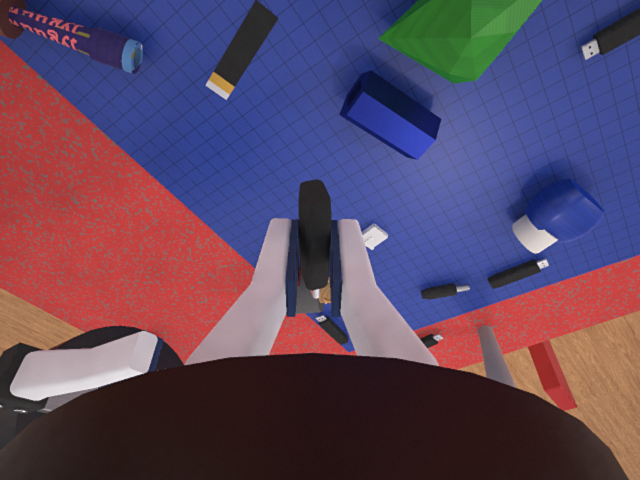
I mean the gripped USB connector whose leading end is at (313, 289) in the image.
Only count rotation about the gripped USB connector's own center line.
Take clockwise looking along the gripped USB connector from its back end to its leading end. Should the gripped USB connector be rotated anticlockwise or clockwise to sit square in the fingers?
Clockwise
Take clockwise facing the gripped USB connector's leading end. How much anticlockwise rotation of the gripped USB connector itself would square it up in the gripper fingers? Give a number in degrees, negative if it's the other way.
+17.1
